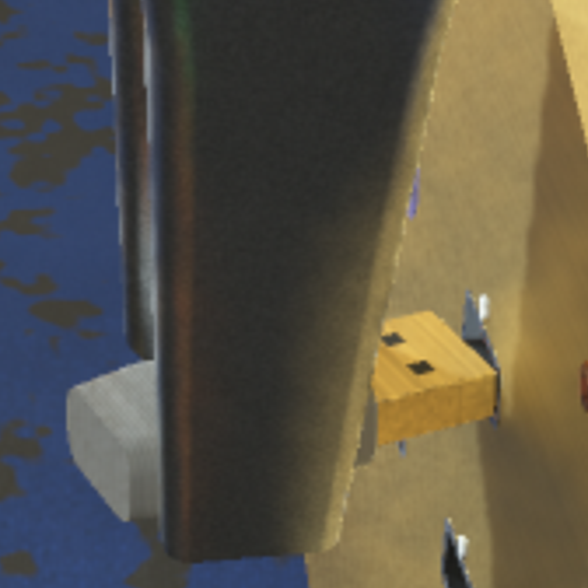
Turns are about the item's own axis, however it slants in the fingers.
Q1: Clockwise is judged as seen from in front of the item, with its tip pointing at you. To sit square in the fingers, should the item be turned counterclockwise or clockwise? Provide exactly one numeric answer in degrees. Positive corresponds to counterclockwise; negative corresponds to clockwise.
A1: 13
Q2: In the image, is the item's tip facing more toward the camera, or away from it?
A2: away
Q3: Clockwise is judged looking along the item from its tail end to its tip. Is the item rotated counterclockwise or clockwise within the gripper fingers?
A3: counterclockwise
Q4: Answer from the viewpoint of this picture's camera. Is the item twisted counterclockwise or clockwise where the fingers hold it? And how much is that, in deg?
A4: counterclockwise, 13 degrees
